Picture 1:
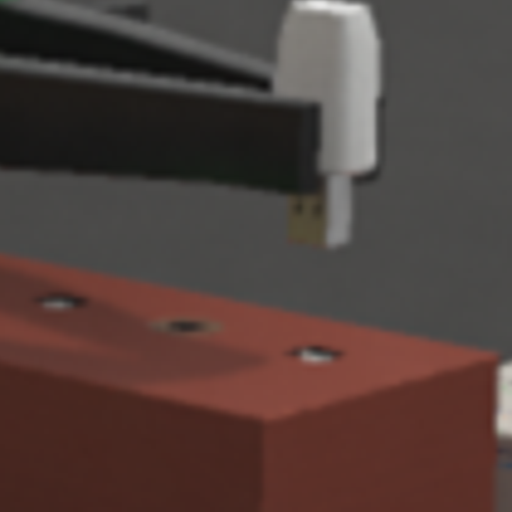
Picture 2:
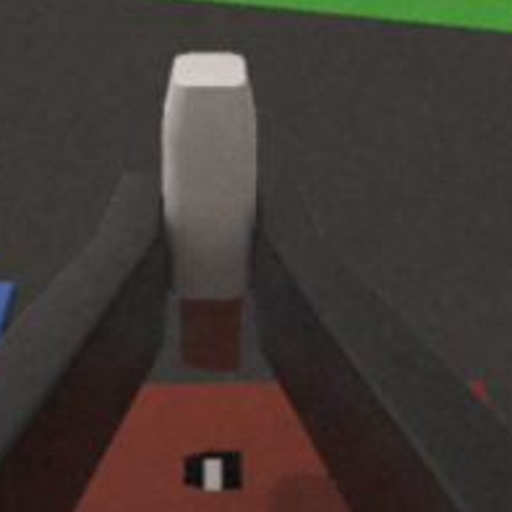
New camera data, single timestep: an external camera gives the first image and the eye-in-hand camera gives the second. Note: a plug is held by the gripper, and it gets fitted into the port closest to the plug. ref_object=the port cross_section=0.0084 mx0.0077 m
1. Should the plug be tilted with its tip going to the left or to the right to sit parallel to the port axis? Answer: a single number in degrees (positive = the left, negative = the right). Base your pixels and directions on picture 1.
0
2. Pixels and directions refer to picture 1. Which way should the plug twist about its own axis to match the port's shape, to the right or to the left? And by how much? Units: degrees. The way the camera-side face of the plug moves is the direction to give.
0 degrees
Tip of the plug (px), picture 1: (321, 241)
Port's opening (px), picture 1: (316, 353)
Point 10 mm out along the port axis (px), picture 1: (318, 291)
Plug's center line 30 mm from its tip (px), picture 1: (327, 54)
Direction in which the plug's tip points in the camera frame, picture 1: [-0.03, 0.99, 0.16]
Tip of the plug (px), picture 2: (210, 354)
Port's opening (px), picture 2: (212, 470)
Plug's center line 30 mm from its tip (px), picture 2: (209, 133)
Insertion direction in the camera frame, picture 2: [0.00, 0.89, 0.46]
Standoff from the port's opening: 18 mm
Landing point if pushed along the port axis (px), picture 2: (211, 470)
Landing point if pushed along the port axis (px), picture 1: (317, 353)
